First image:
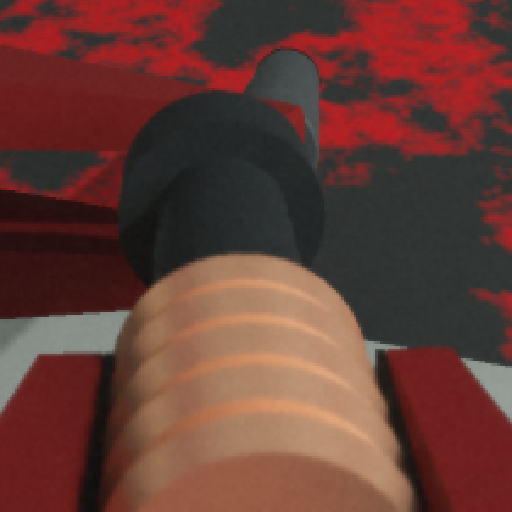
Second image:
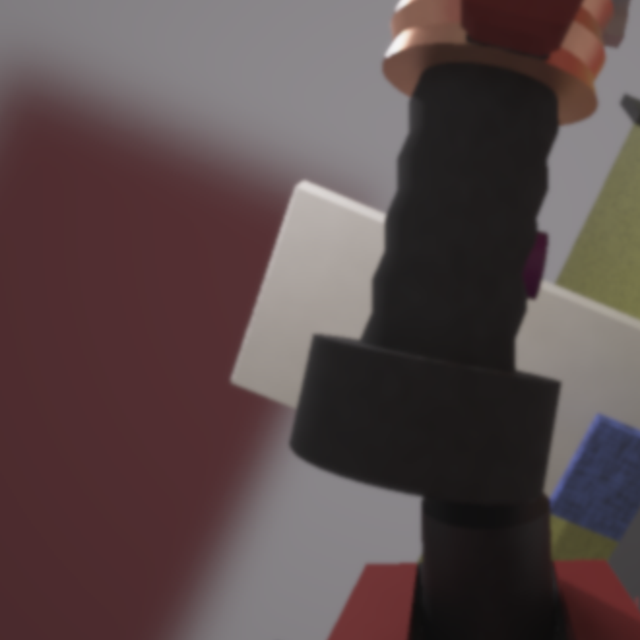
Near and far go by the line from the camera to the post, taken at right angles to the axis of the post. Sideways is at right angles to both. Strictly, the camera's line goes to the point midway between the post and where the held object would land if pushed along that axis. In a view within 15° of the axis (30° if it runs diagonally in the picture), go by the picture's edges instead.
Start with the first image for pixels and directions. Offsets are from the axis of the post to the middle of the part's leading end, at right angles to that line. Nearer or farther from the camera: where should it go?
farther
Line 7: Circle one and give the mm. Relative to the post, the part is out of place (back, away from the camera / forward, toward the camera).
Forward, toward the camera, 4.5 mm
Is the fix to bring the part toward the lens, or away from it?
Away from the lens, 4.5 mm.
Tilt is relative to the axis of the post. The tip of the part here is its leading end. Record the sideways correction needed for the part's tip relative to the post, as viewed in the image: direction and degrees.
Right, 13°
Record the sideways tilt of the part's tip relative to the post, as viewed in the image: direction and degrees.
Left, 13°
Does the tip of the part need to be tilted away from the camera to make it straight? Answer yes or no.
yes
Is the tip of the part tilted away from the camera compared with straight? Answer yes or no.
no
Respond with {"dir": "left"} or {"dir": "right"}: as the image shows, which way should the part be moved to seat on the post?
{"dir": "right"}
